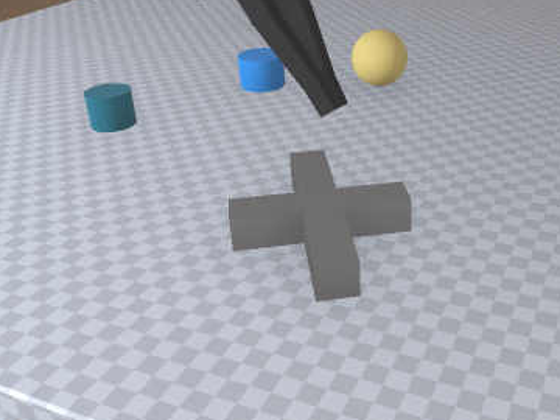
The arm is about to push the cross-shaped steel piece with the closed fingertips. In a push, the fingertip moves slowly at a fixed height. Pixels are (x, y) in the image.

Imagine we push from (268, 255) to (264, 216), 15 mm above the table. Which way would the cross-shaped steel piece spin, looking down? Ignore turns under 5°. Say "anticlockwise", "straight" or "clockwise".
clockwise
